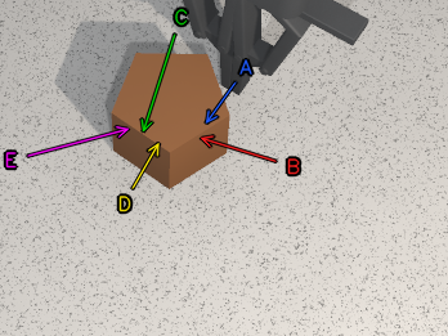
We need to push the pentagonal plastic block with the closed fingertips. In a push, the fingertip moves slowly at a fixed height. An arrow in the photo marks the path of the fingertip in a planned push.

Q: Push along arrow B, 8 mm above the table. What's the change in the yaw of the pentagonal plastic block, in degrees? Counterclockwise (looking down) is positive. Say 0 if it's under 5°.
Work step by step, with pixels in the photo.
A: The push goes from [275, 161] to [201, 138].
In the photo, it goes mostly left.
The center of mass is at [170, 116]. Projected to the push's height, it's at [170, 128].
The push's line passes through the center of mass.
Pushing left, through the center of mass, slides it with almost no turn.
Answer: 0
